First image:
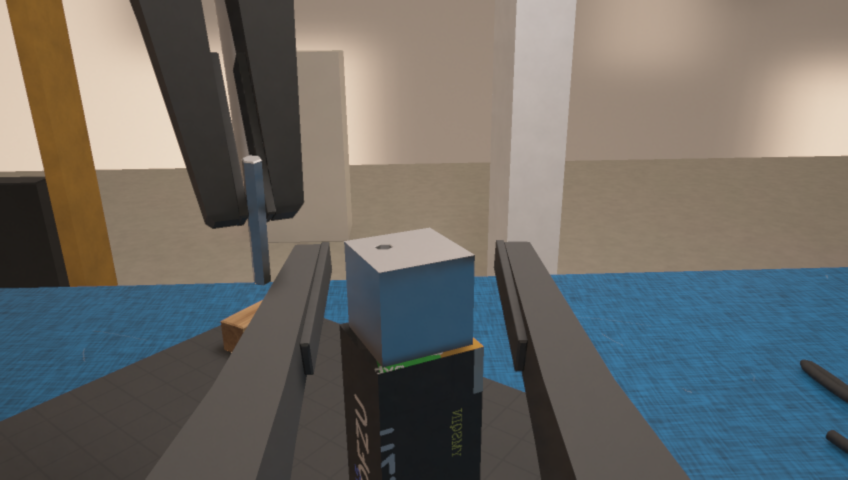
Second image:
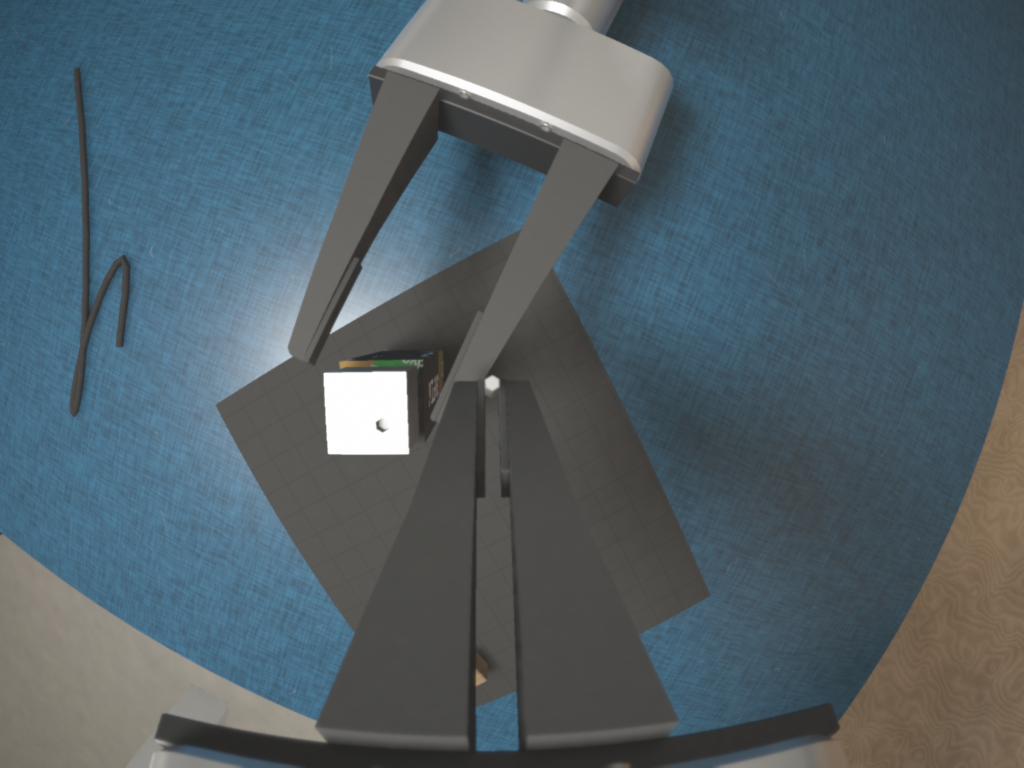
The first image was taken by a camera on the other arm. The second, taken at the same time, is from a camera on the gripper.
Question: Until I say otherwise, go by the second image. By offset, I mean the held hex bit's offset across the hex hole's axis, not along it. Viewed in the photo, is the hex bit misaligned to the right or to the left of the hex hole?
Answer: Right

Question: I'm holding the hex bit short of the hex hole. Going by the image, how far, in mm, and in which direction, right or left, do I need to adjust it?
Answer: 37.8 mm, left

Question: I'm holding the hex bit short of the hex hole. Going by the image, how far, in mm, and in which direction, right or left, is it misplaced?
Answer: 37.8 mm, right

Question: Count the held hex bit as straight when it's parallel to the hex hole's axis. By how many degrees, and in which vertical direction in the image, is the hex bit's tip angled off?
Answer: 11° down

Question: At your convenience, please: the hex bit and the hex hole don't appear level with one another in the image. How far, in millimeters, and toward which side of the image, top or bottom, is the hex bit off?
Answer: Toward the top, 12.0 mm

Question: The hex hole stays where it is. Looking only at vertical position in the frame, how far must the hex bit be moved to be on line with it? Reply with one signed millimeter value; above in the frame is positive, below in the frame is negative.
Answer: -12.0 mm

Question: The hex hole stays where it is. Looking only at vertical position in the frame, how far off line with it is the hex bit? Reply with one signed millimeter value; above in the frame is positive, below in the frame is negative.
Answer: +12.0 mm
